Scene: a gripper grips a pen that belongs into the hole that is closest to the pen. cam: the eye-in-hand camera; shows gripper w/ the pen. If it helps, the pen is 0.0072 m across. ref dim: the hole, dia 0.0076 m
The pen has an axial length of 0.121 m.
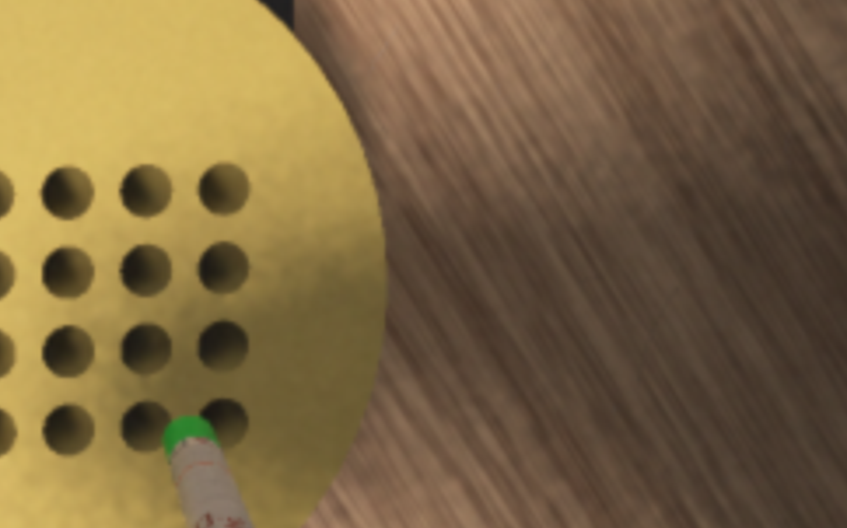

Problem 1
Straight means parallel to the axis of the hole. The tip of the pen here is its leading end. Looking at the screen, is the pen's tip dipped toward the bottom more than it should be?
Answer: No
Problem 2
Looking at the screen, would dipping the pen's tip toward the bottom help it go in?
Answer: Yes
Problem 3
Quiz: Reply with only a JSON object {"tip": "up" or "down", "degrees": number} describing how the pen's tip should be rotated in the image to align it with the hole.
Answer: {"tip": "down", "degrees": 2}
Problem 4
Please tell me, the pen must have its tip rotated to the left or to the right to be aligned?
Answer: To the left.
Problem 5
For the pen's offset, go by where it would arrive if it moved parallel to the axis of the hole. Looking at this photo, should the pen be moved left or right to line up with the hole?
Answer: It should be moved left.
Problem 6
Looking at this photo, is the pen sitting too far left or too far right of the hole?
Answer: It's sitting too far right.
